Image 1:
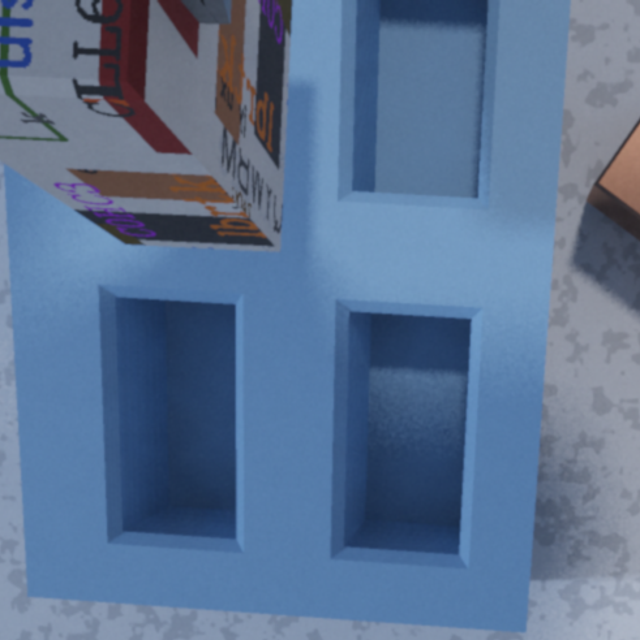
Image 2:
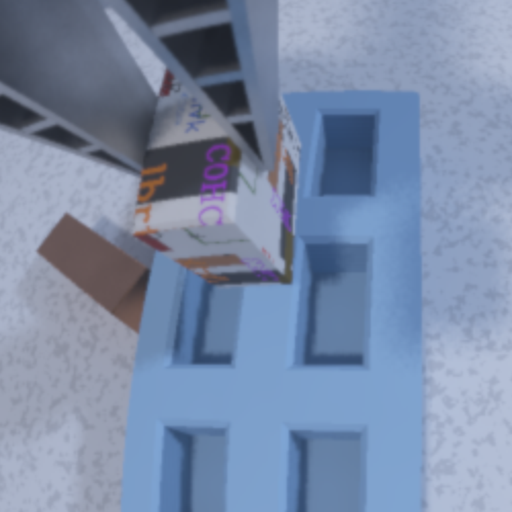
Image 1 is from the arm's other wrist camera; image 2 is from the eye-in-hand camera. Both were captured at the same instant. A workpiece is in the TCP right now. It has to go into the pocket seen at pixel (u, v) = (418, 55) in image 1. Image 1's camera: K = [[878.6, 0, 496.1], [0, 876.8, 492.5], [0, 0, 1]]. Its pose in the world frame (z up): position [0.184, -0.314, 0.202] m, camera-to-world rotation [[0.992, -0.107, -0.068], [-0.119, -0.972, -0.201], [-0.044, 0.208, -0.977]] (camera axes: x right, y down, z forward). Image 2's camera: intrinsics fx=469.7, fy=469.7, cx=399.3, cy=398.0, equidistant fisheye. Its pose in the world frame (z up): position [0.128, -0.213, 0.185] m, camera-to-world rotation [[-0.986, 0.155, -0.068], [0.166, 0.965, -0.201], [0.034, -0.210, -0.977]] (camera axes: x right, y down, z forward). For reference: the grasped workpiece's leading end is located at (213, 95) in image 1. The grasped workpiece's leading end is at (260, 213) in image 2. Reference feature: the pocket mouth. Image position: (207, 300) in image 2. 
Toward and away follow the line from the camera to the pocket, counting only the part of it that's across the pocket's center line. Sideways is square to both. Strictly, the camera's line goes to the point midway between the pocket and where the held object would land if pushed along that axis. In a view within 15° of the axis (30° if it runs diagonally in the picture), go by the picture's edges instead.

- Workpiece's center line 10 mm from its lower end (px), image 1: (183, 54)
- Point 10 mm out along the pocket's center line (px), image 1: (408, 34)
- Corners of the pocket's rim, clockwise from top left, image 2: (189, 245), (246, 242), (229, 362), (168, 362)
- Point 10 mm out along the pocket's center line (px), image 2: (195, 285)
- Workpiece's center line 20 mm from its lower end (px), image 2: (234, 179)
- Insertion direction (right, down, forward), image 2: [-0.03, 0.21, 0.98]
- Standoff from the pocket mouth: 25.4 mm
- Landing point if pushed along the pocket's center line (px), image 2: (279, 261)
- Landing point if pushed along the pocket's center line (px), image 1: (274, 134)

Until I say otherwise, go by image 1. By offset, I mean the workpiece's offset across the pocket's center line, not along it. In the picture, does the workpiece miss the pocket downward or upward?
It misses downward in the picture.

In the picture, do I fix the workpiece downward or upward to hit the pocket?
Fix it upward in the picture.

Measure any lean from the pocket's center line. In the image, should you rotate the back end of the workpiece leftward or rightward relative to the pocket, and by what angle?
Leftward, 2°

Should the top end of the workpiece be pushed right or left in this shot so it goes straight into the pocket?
Left.

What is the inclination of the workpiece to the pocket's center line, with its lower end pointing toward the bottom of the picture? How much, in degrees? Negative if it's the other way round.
+12

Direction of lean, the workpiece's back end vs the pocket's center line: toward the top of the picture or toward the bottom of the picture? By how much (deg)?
12° up

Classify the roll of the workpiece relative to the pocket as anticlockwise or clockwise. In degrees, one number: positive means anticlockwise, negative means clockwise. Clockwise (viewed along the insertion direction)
+1

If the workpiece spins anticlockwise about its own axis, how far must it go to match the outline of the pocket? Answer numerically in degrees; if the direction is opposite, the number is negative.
-1

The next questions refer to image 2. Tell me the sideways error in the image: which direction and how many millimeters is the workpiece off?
Right, 24.3 mm

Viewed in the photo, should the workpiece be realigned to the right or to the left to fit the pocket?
Left
